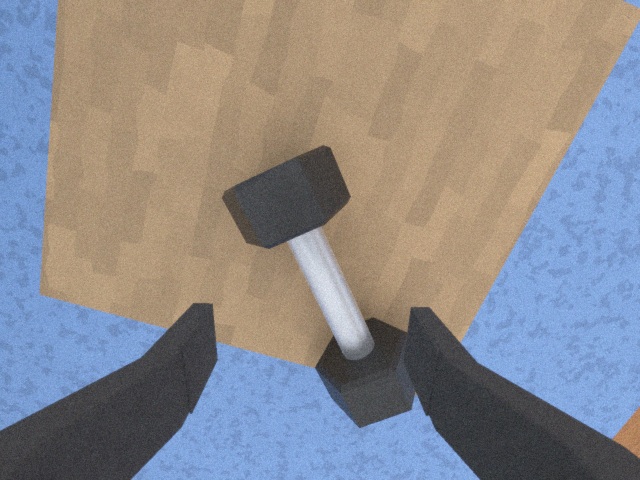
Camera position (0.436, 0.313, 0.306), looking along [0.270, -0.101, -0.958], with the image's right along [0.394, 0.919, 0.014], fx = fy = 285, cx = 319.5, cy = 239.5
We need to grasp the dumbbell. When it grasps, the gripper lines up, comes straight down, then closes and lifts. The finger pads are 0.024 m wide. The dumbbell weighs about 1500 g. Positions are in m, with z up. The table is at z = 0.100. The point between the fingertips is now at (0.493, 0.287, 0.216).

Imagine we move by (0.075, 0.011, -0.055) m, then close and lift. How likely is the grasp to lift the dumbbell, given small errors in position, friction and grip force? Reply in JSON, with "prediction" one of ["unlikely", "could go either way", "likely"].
{"prediction": "unlikely"}
